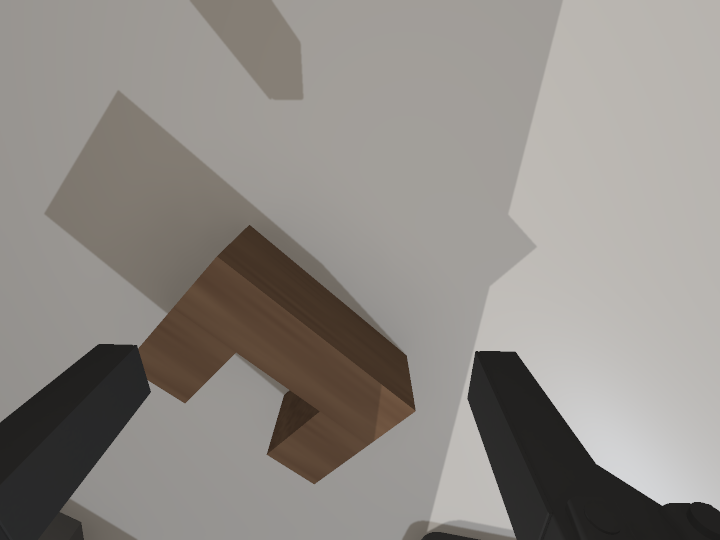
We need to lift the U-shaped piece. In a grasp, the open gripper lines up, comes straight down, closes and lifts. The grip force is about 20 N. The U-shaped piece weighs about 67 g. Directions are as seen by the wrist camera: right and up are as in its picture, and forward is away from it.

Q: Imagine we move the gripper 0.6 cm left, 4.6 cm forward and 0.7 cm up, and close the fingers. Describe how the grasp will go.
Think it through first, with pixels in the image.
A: Open fingertips: (201, 318) and (419, 322)
Their height above the table: 0.7 cm
Way in: a finger hits the U-shaped piece at (173, 375).
Answer: A finger hits the U-shaped piece on the way in.

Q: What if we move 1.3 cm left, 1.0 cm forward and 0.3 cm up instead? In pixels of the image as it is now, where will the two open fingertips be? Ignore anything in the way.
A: (122, 349) and (417, 354)
